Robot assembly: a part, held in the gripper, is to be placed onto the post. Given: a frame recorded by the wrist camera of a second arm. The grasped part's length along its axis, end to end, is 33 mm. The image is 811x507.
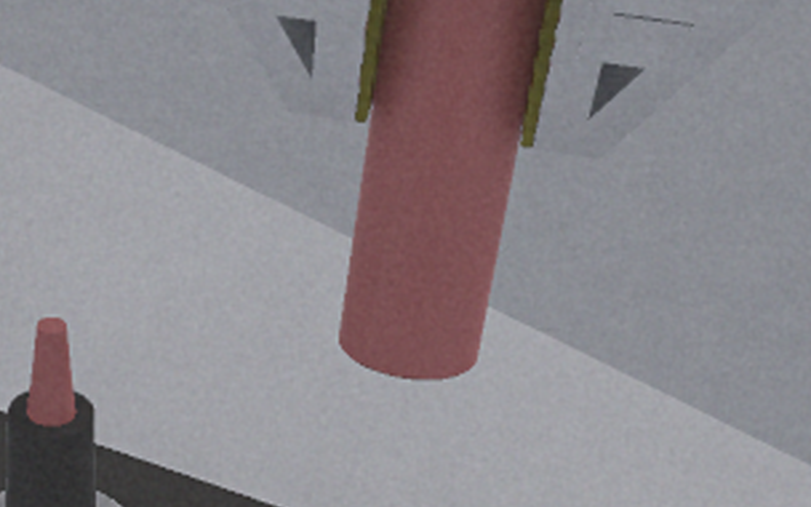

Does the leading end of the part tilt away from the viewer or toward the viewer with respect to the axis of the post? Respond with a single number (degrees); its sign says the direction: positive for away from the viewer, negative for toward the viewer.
-9

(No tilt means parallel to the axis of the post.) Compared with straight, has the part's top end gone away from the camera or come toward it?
Away

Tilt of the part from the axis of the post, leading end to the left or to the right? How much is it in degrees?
1 deg left

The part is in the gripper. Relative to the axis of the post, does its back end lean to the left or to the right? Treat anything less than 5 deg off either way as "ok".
ok

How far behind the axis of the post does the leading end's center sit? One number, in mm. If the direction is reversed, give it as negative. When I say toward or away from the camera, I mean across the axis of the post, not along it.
-0.8

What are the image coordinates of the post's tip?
(51, 325)

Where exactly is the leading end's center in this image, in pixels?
(407, 350)

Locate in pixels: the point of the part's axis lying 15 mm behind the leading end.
(437, 170)

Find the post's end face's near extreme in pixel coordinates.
(49, 333)

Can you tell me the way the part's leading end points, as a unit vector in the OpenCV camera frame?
[-0.10, 0.87, 0.48]

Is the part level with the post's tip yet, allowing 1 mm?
yes

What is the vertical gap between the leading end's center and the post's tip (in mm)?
1.0

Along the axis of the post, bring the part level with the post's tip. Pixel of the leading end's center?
(405, 360)

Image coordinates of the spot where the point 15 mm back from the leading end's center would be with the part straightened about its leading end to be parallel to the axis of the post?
(435, 182)

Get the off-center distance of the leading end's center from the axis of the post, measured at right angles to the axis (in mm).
28.6
